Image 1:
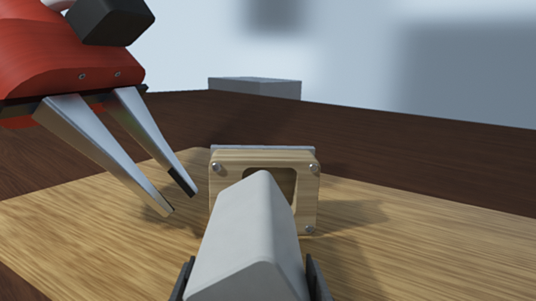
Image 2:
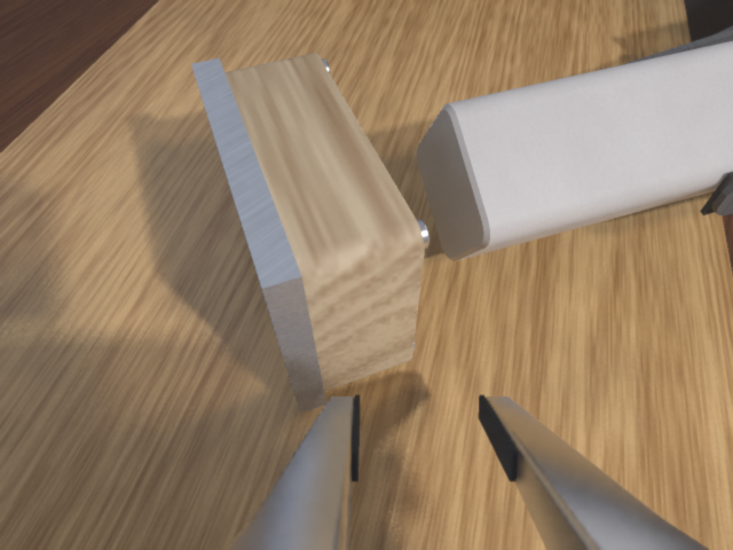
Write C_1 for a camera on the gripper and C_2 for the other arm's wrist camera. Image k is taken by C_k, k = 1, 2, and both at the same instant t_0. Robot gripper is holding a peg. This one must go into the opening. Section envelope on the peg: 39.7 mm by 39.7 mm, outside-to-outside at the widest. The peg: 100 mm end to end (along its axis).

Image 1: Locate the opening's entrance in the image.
(269, 193)
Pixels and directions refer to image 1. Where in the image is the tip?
(255, 205)
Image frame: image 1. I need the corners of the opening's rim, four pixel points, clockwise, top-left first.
(242, 167), (298, 167), (295, 218), (241, 218)
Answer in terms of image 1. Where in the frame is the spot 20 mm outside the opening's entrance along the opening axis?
(271, 205)
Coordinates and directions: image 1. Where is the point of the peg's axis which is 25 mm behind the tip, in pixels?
(254, 222)
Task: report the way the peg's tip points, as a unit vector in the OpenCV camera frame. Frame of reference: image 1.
[-0.01, -0.25, 0.97]
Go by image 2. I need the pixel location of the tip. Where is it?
(446, 190)
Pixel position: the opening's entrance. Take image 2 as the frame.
(358, 189)
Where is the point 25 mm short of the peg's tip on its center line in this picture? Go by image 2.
(524, 171)
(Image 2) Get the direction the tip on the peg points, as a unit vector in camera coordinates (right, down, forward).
[-0.95, 0.26, -0.16]
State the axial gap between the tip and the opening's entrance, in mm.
23.0
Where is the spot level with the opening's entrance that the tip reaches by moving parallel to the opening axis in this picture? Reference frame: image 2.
(372, 211)
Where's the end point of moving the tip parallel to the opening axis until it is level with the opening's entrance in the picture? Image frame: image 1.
(254, 191)
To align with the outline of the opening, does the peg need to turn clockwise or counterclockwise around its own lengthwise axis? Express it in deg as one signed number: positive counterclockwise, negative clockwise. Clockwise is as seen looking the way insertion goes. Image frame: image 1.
-31.3
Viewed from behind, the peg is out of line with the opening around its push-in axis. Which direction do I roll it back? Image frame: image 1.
Clockwise
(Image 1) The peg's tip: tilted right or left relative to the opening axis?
right
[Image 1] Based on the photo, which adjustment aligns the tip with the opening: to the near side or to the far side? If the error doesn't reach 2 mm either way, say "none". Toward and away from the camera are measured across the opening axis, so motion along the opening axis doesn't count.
far side
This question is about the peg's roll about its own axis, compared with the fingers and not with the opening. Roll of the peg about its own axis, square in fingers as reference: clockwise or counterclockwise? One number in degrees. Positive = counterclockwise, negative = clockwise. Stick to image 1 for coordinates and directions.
30.2
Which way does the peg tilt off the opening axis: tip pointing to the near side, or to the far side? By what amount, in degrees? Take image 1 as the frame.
1.2 degrees to the far side
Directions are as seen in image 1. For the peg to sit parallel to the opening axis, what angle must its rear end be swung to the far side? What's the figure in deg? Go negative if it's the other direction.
1.2
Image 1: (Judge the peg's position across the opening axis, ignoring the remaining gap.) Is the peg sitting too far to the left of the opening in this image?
Yes
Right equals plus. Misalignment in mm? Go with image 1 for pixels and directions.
-10.9 mm
